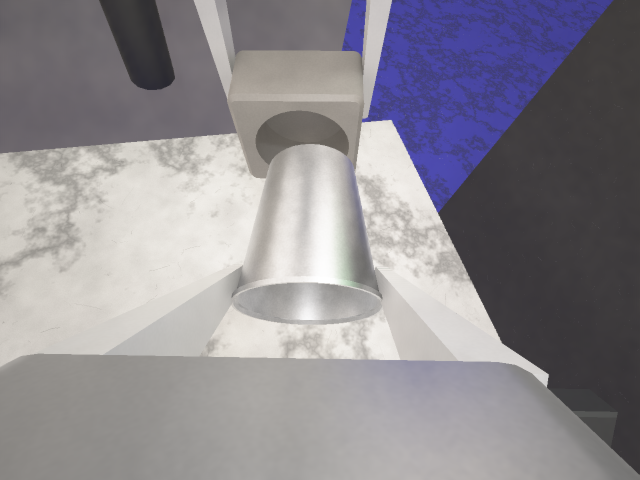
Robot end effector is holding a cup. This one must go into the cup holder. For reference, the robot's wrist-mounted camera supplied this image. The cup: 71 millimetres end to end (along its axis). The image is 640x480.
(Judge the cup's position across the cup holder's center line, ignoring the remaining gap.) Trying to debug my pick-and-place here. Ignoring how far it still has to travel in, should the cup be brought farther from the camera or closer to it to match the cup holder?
Farther

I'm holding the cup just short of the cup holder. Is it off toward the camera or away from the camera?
It's off toward the camera.

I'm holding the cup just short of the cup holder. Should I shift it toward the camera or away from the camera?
I should shift it away from the camera.

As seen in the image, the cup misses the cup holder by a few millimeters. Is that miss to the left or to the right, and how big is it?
To the right, 5.7 mm

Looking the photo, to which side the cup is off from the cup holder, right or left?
Right

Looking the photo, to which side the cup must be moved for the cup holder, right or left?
Left
